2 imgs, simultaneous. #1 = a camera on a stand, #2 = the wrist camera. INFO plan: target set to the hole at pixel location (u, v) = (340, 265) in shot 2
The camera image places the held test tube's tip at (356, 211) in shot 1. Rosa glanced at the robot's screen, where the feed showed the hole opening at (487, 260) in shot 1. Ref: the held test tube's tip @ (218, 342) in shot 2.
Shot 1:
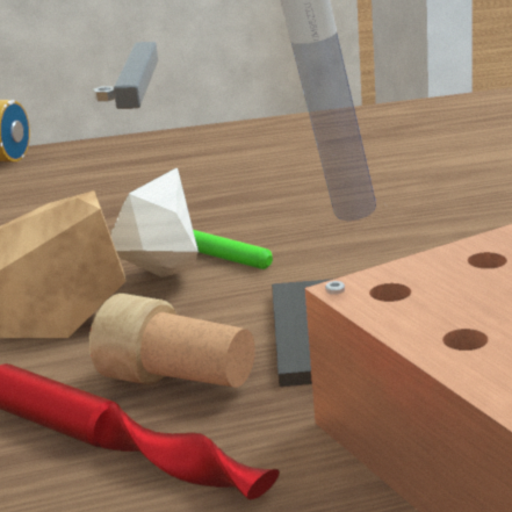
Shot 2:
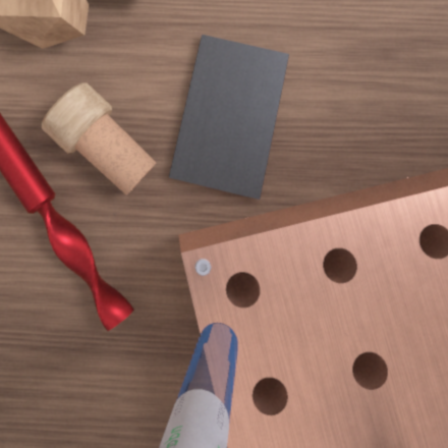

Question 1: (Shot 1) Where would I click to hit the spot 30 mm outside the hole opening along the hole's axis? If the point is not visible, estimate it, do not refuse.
(488, 151)

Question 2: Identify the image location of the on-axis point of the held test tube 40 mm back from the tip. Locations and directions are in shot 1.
(315, 43)

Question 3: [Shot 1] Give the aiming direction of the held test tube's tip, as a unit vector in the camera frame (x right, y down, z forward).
[0.17, 0.85, 0.51]

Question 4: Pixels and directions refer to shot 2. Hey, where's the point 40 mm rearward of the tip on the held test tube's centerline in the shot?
(201, 415)

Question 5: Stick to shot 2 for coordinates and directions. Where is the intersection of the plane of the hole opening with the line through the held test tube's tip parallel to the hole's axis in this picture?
(210, 312)

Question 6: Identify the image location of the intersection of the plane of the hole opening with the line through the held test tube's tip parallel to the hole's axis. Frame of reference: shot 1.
(361, 311)

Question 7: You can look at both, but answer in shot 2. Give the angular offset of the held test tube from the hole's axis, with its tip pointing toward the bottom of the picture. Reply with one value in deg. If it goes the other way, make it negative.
1

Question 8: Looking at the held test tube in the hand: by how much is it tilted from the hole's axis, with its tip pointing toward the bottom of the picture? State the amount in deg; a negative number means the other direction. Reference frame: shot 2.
1

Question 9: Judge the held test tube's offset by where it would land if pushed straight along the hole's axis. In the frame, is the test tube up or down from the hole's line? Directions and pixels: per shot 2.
It's down from the line in the frame.

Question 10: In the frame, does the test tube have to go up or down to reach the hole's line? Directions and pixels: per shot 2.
It has to go up in the frame.

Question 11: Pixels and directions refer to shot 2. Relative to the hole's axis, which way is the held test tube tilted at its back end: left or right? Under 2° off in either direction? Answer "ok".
left

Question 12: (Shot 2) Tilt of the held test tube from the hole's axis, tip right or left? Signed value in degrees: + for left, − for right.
-10
